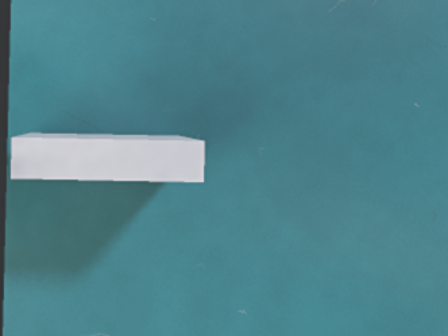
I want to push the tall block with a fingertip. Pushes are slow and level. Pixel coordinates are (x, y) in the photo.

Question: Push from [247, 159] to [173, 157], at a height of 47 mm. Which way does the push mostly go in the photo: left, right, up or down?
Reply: left

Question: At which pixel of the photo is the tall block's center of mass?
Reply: [105, 154]

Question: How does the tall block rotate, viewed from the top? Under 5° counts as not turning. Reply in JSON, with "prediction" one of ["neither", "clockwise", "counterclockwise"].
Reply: {"prediction": "neither"}
